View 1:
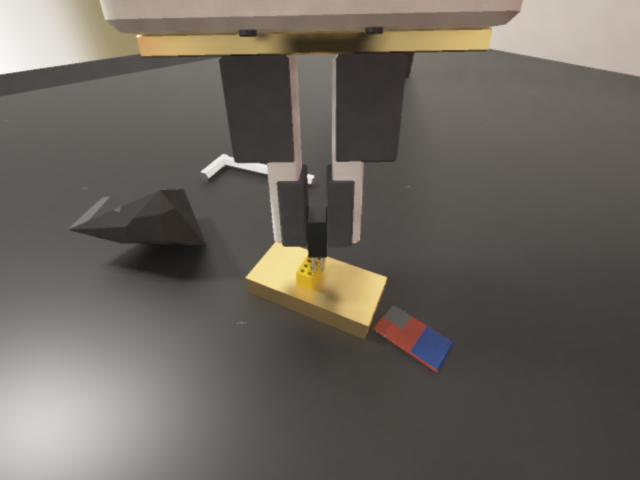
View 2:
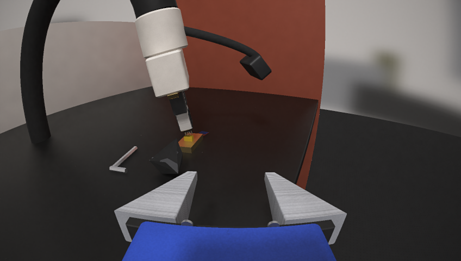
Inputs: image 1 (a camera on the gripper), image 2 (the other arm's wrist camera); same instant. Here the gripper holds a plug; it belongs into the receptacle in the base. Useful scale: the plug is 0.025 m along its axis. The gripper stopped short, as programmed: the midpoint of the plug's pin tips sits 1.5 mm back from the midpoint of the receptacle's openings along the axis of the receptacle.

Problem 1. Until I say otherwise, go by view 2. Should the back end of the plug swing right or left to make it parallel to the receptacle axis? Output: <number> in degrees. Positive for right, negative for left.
12
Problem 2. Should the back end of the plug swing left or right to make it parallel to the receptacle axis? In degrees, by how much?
Right, 12°
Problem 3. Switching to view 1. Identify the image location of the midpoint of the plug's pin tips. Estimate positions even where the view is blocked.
[318, 263]
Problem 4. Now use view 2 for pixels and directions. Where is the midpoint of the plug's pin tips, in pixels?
[189, 134]
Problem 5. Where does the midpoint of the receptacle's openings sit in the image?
[188, 136]
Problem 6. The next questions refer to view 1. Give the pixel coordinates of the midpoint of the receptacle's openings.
[311, 264]
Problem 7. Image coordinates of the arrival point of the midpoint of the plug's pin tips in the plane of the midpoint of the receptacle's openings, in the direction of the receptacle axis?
[318, 266]
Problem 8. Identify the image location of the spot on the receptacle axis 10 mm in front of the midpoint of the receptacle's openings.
[312, 248]
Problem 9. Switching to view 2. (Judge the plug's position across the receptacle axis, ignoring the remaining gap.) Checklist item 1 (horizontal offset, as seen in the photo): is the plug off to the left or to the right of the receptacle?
Right
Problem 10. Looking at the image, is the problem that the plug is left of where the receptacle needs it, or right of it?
It's right of it.
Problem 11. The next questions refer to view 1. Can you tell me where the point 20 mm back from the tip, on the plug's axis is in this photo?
[317, 224]
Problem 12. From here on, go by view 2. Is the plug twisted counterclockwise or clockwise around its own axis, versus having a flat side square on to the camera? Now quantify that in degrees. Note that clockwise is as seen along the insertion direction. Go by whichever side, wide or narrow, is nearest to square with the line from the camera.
Can't tell exactly from this view: probably between 42° clockwise and 25° counterclockwise. I'd look again from closer, or from another side.
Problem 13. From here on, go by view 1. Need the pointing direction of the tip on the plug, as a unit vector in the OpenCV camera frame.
[0.02, 0.87, 0.50]
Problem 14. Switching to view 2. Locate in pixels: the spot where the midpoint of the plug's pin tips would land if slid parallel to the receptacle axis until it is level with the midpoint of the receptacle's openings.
[189, 135]
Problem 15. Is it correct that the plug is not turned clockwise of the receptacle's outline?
Yes
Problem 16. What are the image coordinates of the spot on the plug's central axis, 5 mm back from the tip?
[188, 131]
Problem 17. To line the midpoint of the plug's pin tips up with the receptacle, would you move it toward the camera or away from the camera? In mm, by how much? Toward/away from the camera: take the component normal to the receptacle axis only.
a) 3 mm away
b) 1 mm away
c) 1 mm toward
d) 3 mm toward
d
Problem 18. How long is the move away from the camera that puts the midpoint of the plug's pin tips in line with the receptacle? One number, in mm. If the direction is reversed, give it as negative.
-3
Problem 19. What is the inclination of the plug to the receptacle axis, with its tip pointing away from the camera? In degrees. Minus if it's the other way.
4
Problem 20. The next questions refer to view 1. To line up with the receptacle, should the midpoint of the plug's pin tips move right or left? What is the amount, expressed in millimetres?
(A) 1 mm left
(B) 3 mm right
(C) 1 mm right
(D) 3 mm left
D
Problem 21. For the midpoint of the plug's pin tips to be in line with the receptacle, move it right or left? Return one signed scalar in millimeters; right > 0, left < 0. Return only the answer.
-3
